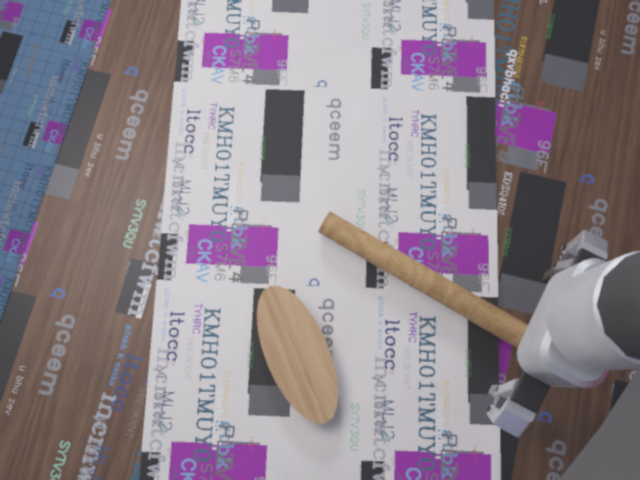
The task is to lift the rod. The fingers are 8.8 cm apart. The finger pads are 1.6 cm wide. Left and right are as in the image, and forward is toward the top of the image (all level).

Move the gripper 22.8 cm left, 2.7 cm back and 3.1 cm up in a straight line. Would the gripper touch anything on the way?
No.
